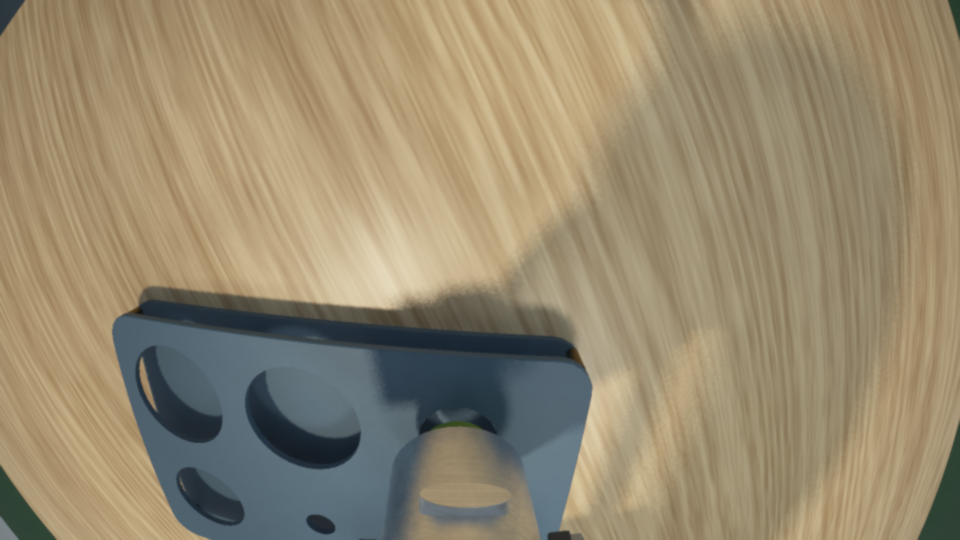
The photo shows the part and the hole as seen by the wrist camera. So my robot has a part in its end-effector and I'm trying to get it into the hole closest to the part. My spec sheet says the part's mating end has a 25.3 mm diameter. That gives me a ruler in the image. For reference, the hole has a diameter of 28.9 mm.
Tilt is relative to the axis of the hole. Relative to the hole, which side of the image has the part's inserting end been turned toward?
Left
